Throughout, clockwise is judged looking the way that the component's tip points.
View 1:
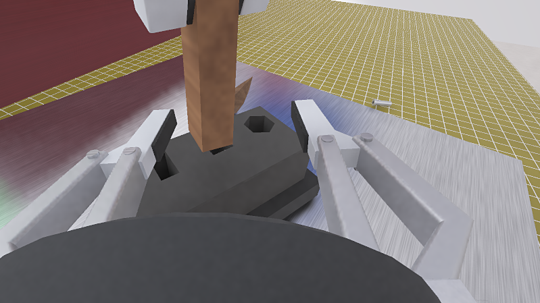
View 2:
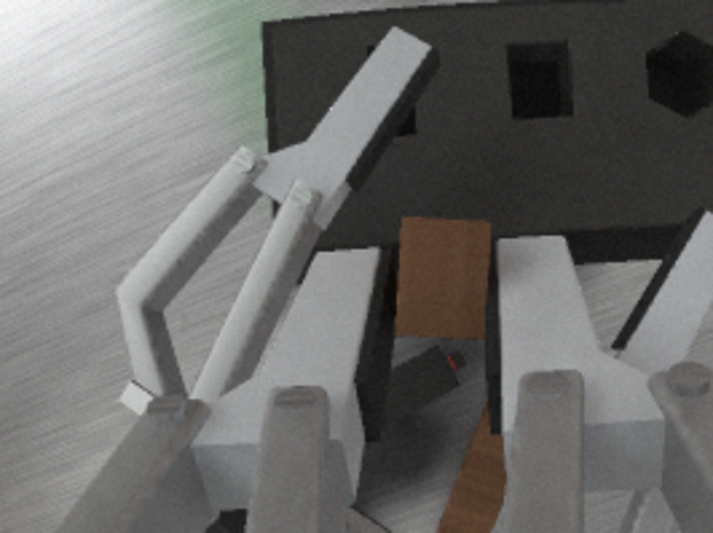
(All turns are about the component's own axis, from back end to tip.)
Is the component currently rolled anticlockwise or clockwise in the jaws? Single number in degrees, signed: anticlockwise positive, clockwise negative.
-7
